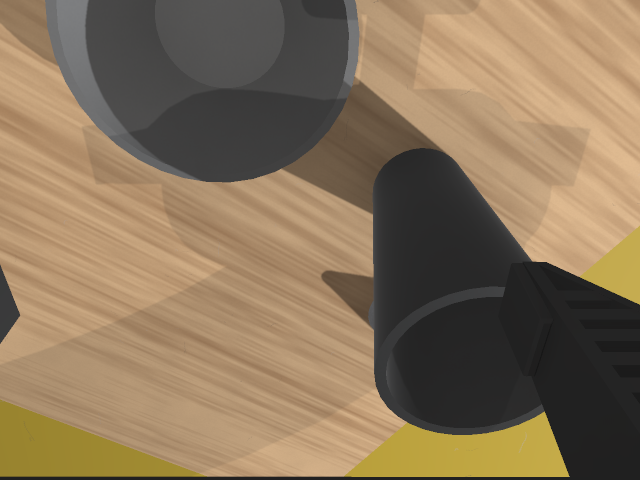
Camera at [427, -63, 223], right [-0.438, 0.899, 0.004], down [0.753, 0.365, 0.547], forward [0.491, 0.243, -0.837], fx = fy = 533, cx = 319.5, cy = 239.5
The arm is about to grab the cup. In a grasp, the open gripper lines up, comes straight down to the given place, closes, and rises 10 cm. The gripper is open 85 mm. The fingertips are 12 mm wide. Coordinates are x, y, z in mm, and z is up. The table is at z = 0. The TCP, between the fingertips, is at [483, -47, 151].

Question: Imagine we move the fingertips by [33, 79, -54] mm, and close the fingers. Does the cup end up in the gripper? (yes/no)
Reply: yes

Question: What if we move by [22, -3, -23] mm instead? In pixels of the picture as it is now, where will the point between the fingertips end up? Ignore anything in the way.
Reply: [218, 287]

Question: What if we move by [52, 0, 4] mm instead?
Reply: [164, 472]

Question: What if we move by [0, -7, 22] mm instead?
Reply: [197, 375]

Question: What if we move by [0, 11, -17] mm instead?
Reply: [315, 253]

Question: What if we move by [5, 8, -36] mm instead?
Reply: [296, 222]

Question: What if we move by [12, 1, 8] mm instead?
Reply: [234, 369]

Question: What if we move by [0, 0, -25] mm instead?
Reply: [269, 215]

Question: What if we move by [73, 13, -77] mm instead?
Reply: [235, 309]
